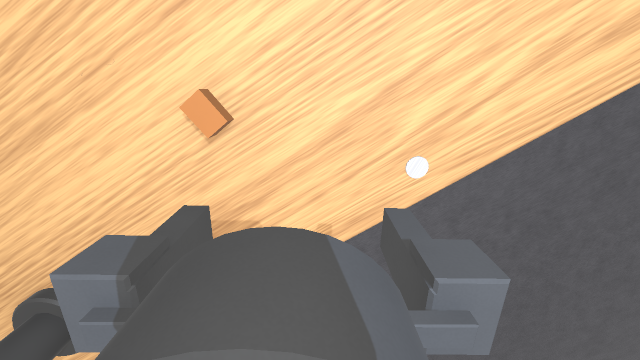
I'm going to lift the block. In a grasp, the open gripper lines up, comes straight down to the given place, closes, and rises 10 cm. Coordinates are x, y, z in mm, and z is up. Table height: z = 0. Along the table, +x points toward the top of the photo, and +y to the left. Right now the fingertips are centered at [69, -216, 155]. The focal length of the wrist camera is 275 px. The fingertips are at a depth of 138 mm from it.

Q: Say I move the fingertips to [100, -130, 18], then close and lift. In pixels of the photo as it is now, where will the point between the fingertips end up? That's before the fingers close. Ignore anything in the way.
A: [214, 126]

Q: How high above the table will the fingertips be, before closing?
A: 18 mm

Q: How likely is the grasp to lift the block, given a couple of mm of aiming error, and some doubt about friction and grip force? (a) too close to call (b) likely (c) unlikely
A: b

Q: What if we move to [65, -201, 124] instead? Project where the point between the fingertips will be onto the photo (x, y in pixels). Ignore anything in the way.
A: [277, 207]

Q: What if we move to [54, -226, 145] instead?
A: [317, 241]

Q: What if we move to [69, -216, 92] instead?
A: [303, 183]

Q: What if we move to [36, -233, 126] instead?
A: [328, 249]
